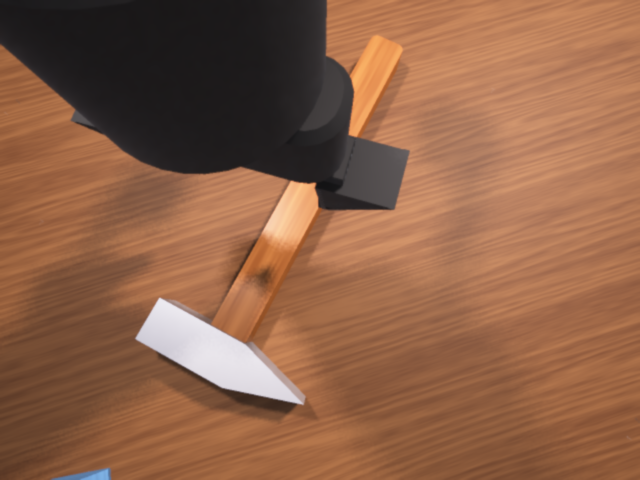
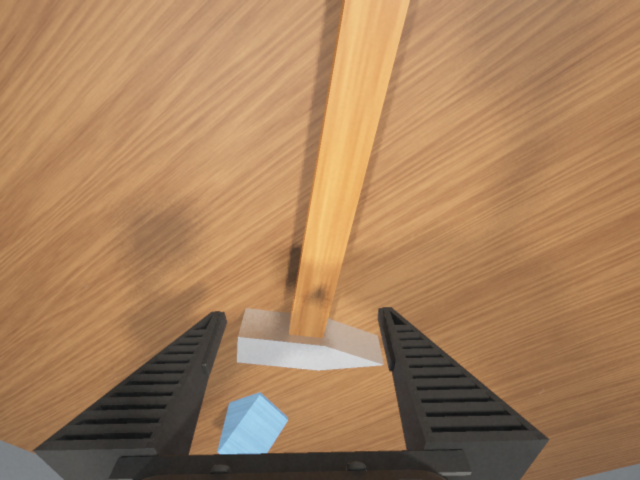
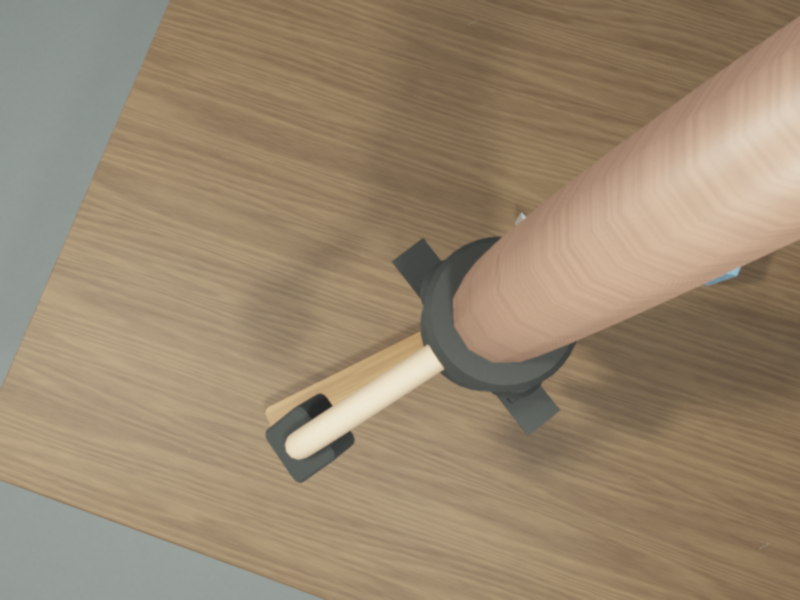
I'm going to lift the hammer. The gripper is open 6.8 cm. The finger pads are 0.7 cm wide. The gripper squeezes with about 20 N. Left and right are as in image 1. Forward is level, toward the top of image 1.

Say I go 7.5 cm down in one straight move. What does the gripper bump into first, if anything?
Nothing
